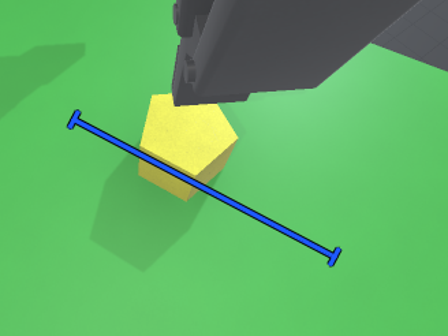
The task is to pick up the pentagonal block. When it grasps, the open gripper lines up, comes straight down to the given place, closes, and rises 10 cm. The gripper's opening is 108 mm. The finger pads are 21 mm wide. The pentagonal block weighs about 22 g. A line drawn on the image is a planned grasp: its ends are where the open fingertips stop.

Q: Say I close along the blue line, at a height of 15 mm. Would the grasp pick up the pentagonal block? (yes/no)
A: yes
